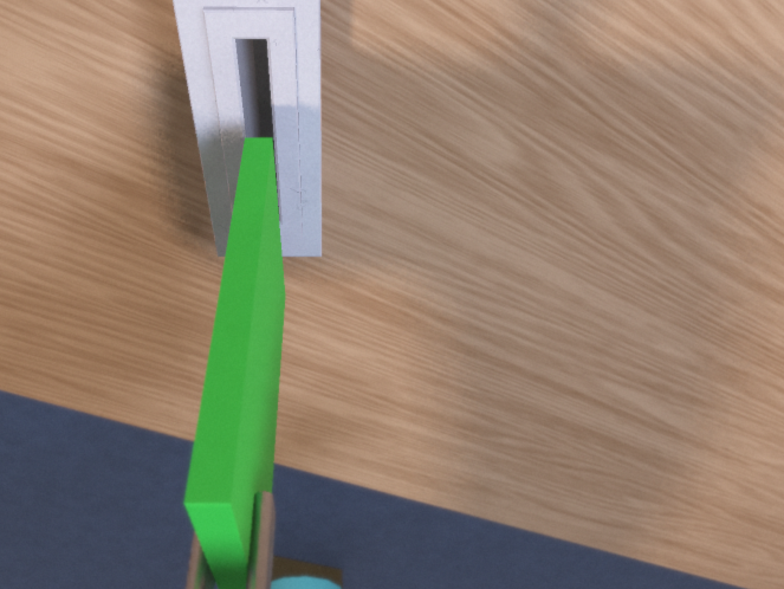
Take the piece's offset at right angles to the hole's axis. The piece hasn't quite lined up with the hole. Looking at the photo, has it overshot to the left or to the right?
It has overshot to the right.
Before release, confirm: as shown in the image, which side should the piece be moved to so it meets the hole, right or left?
Left
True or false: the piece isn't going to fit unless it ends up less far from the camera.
True
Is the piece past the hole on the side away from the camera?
Yes
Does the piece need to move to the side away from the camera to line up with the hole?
No
